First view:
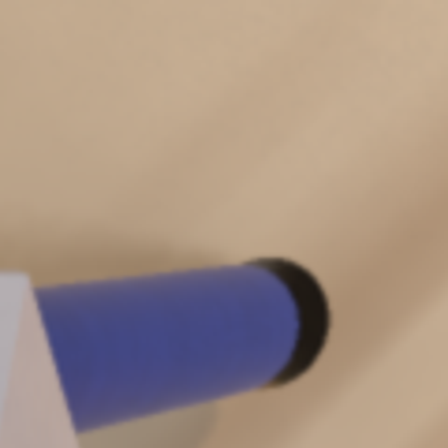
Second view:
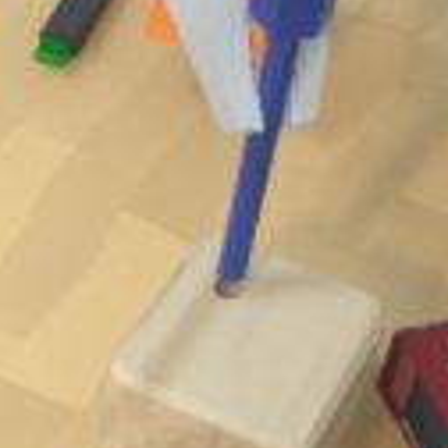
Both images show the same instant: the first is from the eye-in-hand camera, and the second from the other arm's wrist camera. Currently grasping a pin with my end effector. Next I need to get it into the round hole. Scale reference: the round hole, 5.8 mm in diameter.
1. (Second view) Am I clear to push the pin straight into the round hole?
Yes. It's lined up and straight, so guide it straight in.
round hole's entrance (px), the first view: (265, 322)
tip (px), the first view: (237, 328)
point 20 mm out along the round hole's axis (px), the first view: (89, 357)
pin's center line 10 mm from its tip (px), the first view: (151, 344)
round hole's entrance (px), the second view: (228, 288)
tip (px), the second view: (231, 273)
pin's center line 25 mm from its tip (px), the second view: (254, 172)
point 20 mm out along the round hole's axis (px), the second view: (245, 209)
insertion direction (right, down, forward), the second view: [-0.05, 0.62, 0.79]
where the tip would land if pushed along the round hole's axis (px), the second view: (227, 288)
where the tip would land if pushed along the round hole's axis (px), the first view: (266, 322)
